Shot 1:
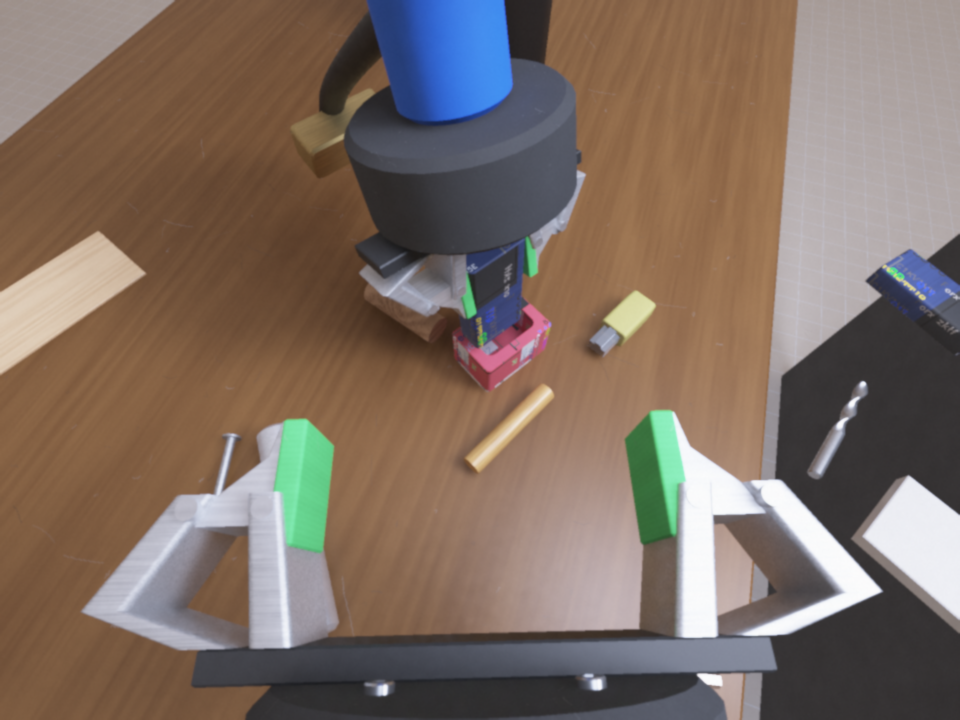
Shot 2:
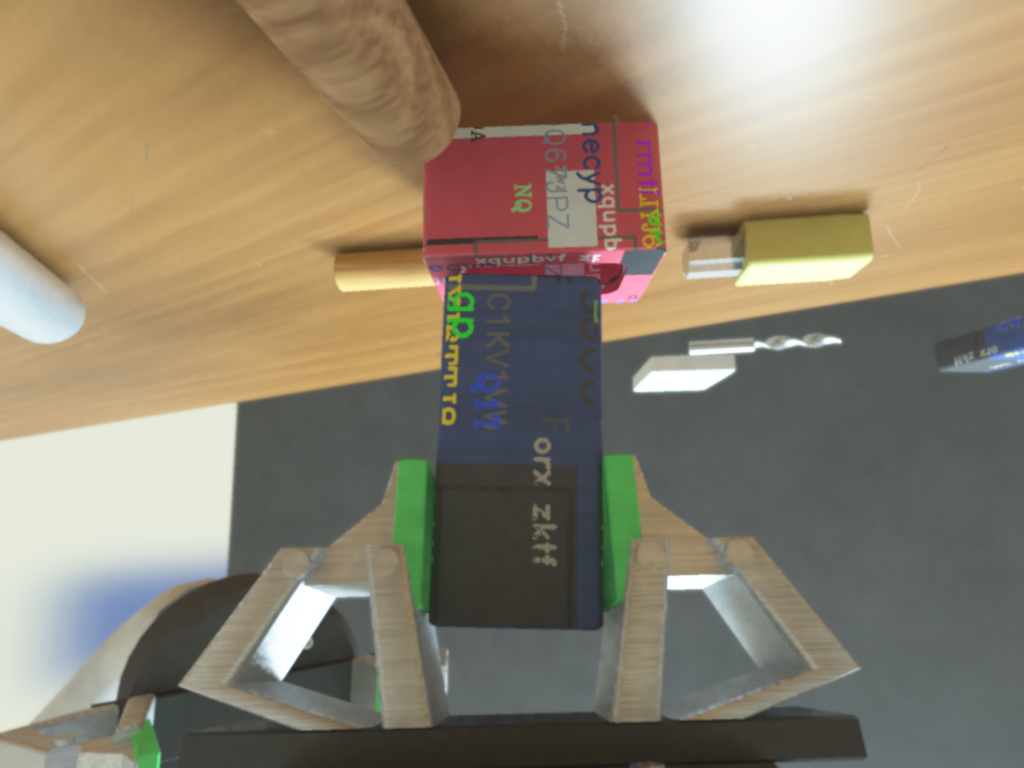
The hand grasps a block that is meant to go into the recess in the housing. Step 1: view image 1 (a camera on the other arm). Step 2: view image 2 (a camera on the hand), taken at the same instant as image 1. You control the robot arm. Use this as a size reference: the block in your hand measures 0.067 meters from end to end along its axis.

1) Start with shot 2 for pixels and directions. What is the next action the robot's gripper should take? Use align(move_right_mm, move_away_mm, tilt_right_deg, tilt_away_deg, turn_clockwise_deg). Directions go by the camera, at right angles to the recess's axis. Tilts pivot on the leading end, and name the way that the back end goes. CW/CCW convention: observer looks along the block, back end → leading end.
align(4.3, 4.7, 3, 1, -1)
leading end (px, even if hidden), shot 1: [491, 324]
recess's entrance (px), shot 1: [502, 328]
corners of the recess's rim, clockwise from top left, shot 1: [466, 334], [513, 301], [536, 323], [489, 358]
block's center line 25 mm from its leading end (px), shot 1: [490, 299]
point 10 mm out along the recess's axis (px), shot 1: [503, 319]
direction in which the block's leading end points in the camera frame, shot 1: [0.04, 0.46, 0.89]
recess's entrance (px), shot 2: [542, 282]
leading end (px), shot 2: [522, 288]
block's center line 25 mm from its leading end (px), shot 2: [520, 404]
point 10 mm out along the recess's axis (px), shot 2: [544, 325]
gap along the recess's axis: 2.9 mm
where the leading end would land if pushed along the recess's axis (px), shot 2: [522, 275]
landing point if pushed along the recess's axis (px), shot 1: [490, 327]
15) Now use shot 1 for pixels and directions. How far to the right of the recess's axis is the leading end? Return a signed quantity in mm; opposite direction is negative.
-6.4
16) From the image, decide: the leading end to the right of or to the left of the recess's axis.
left
